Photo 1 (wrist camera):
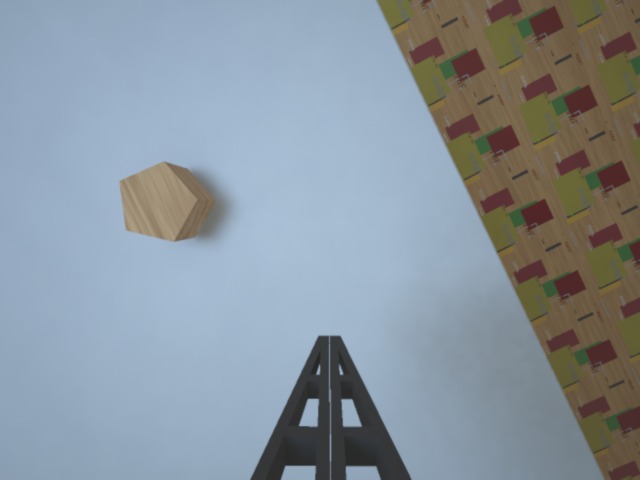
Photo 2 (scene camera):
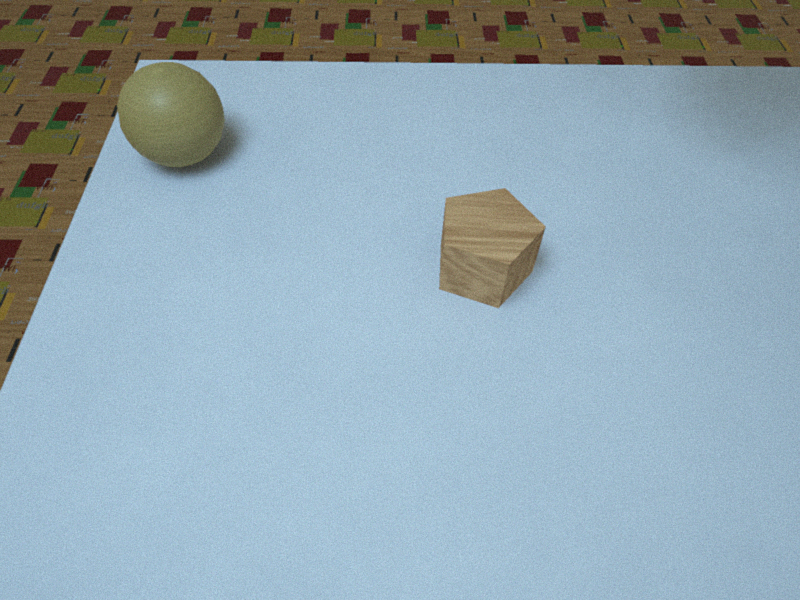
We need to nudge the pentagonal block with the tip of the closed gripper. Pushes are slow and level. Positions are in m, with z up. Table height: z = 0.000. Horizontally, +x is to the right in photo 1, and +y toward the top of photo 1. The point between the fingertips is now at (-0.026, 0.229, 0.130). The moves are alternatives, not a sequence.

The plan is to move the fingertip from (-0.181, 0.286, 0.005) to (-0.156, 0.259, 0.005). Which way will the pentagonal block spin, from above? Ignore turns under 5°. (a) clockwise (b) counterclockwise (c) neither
b

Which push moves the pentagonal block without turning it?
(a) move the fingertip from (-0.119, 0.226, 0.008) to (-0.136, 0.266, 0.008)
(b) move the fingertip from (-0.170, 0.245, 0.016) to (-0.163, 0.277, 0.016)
(a)

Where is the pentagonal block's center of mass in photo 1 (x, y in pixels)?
(168, 203)

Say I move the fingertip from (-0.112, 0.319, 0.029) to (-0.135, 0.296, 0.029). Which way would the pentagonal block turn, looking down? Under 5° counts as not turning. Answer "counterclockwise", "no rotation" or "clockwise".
no rotation

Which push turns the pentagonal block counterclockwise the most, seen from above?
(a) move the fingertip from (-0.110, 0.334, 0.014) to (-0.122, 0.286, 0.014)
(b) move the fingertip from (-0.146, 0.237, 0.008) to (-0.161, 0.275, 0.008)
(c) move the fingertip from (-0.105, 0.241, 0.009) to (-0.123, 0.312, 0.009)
(c)
